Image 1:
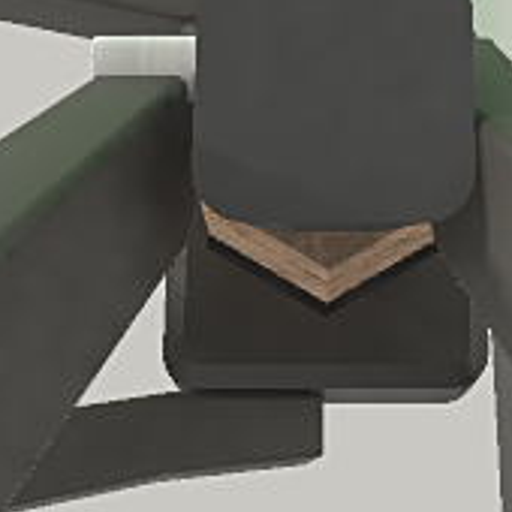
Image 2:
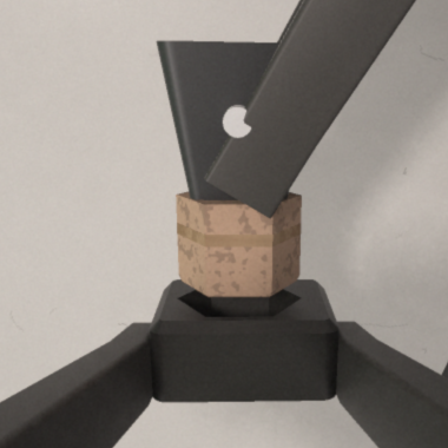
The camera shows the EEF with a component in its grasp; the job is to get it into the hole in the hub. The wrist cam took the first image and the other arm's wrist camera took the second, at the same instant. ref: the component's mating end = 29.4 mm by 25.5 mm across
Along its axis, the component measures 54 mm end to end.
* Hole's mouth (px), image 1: (327, 180)
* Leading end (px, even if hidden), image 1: (327, 171)
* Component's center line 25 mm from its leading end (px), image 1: (330, 111)
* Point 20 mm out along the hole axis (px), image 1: (329, 135)
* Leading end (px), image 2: (239, 280)
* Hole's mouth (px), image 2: (239, 298)
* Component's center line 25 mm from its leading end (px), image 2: (239, 177)
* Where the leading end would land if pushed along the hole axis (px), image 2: (239, 298)
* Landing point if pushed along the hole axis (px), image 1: (327, 180)
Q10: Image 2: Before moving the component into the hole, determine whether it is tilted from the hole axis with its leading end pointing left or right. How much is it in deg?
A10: 0°
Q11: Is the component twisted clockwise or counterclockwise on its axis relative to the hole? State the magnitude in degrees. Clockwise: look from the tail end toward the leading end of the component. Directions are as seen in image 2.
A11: 0°
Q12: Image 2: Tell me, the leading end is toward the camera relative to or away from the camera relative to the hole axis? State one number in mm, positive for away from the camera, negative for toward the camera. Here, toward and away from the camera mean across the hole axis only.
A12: 0.0
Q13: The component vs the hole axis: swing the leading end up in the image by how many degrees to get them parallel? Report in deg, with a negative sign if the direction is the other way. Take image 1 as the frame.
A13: 0
